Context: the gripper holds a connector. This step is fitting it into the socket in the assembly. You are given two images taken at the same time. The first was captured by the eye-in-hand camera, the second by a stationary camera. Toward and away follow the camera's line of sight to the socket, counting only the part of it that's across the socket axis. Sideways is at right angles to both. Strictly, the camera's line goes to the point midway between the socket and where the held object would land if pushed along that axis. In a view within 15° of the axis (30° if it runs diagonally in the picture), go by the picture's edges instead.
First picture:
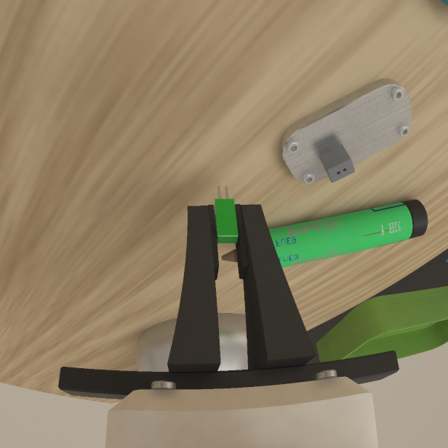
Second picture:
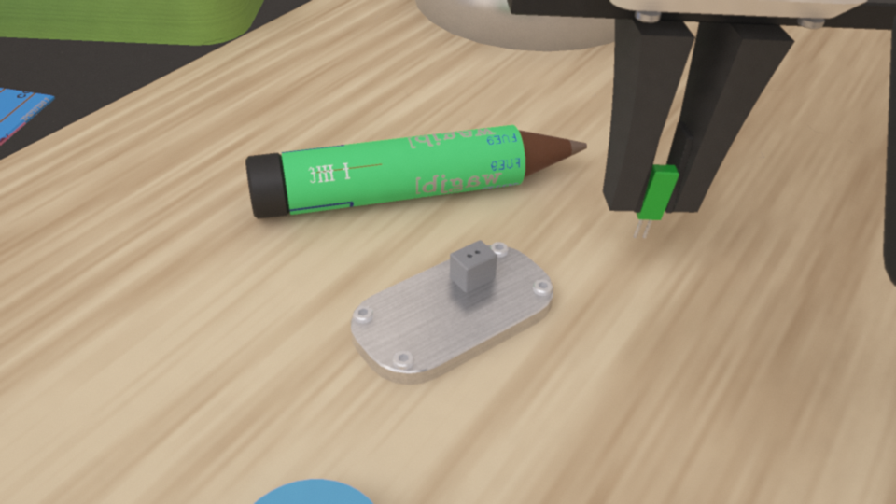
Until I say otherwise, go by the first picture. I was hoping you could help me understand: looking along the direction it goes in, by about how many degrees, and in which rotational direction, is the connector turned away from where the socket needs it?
32° clockwise
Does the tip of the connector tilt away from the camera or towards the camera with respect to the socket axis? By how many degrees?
5° away
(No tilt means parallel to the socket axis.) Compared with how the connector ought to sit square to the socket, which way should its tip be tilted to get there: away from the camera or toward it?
Toward it
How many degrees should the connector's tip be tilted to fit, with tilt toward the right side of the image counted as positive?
-3°
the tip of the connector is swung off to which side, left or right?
right
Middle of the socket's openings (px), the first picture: [341, 171]
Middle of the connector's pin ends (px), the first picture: [222, 186]
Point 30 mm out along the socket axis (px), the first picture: [375, 238]
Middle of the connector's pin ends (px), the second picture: [639, 237]
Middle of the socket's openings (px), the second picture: [473, 253]
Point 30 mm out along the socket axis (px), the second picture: [479, 158]
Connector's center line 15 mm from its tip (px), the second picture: [656, 193]
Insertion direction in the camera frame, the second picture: [-0.02, 0.75, 0.66]
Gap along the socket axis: 1.4 mm
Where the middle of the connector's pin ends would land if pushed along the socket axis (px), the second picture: [638, 241]
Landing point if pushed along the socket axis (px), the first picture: [222, 184]
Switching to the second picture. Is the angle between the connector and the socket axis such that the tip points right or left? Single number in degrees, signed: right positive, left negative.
-6
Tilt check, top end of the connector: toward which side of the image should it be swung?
Left
